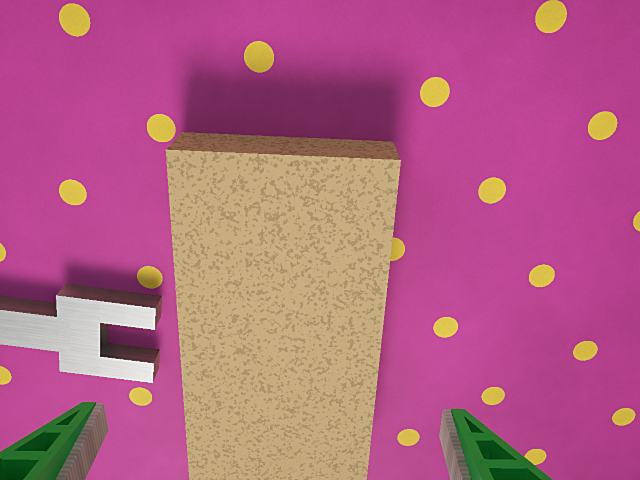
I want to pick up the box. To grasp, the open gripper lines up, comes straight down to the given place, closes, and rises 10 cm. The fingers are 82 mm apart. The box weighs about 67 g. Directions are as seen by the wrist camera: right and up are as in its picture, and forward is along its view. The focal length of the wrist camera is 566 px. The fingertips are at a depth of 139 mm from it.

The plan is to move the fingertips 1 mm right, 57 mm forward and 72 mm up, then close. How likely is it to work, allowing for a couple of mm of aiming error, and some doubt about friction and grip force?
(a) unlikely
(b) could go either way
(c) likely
b

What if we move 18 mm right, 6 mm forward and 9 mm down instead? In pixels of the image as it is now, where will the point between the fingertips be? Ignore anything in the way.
(346, 445)

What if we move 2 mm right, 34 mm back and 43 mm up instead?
(268, 244)

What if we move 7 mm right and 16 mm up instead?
(302, 354)
